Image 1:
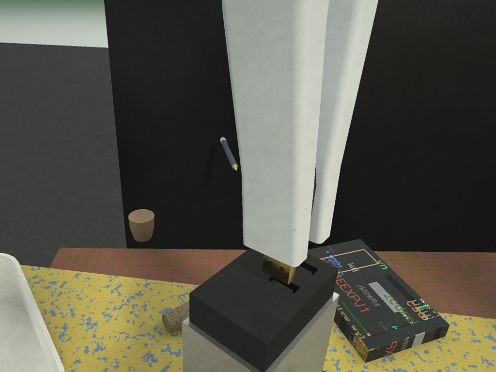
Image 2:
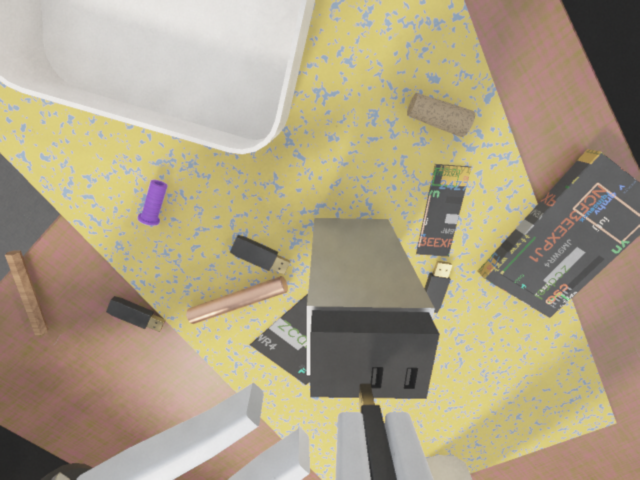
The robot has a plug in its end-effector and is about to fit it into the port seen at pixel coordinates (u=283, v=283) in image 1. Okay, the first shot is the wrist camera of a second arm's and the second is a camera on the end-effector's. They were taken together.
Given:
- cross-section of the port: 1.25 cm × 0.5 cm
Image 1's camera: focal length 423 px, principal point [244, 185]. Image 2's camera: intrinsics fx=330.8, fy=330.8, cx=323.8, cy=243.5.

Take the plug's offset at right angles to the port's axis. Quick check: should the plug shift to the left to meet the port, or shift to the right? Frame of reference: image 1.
It should shift to the right.
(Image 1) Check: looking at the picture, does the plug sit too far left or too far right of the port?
Too far left
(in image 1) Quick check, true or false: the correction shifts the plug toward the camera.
False
